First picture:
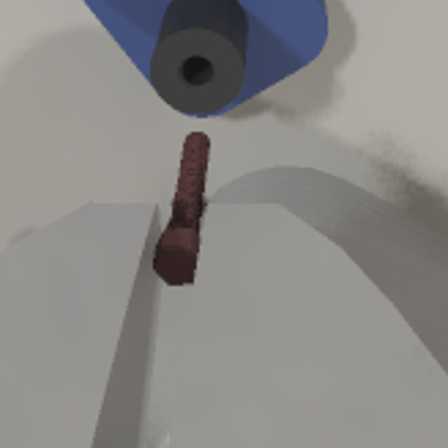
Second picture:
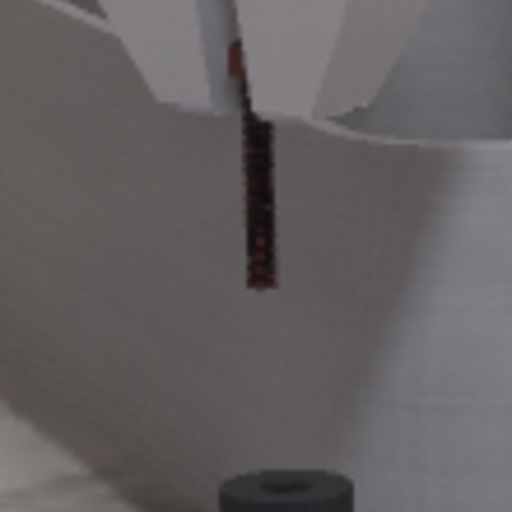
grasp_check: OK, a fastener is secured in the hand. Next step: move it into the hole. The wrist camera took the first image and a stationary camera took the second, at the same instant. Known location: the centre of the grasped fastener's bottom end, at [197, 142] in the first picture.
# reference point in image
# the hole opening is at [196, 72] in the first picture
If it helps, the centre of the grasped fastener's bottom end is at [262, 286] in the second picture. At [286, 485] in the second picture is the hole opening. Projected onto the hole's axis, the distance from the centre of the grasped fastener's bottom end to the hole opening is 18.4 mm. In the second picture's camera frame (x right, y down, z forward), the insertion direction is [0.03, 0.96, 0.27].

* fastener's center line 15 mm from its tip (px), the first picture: [185, 222]
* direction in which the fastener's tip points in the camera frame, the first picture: [0.00, -0.56, 0.83]
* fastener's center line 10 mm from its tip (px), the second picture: [259, 176]
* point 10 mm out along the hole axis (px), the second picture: [283, 378]
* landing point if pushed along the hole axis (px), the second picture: [268, 484]
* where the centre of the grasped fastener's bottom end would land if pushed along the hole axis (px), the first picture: [208, 67]
